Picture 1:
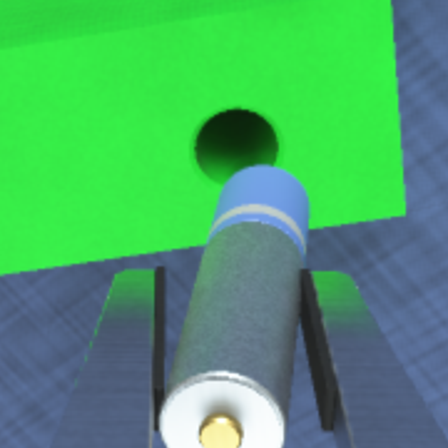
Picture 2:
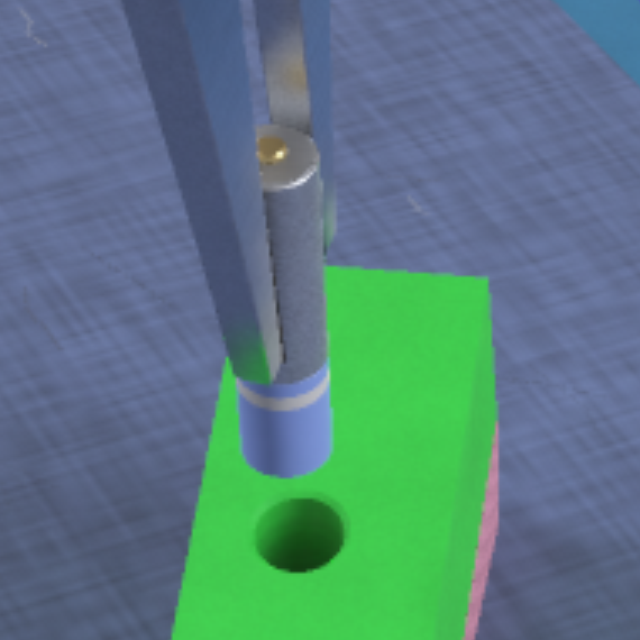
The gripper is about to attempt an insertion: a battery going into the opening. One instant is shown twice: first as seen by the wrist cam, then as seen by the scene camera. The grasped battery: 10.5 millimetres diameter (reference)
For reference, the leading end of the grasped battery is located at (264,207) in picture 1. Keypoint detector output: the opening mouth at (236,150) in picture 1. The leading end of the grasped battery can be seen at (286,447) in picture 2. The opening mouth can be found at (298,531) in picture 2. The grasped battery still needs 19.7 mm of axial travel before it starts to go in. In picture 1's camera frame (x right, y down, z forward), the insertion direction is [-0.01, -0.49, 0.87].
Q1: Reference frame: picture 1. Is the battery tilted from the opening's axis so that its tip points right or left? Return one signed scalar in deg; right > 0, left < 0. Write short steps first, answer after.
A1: Tip at (264,207)
30 mm back along its center line: (238,341)
If it were straight, that would be at (287,341)
The difference has a component of 48.8 px left
At about 10.98 px/mm, that's 48.8 / 10.98 = 4.4 mm
Its back end leans asin(4.4 / 30) = 8° that way, so its tip points right
So: 8

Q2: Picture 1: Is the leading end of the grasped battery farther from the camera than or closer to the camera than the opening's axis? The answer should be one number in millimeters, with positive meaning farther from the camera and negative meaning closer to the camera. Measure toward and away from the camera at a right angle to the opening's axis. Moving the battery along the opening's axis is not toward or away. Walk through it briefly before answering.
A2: Picture 1: tip at (264,207), opening at (236,150)
Picture 2: tip at (286,447), opening at (298,531)
Let g be the gap along the axis, d the offset away from picture 1's camera, and s the offset to the right in picture 1
s ≈ 2.2 mm
In picture 1 it looks 6.7 mm out along the axis: 0.37 g + 0.93 d - 0.02 s = 6.7
In picture 2 it looks 9.7 mm out along the axis: 0.58 g + 0.19 d - 0.79 s = 9.7
Solving: g = 19.9 mm, d = -0.7 mm
So: -0.7

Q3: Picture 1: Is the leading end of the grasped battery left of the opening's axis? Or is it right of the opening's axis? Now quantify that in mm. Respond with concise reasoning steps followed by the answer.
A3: Tip at (264,207), opening at (236,150)
Gap along the axis ≈ 19.7 mm
Pushed straight in, it lands at (252,144)
Its miss has a component of 16.8 px right
Scale that way ≈ 7.76 px/mm
Offset = 16.8 / 7.76 = 2.2 mm
So: 2.2 mm right
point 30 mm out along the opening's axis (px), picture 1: (251,254)
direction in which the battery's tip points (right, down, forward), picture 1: [0.14, -0.49, 0.86]
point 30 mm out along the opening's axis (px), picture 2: (277,377)
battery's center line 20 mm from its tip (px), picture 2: (279,320)
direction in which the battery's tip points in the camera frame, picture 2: [-0.02, 0.65, 0.76]
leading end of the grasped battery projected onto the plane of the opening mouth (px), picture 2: (300,546)

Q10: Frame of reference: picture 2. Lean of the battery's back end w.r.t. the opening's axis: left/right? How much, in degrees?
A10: 3 deg right
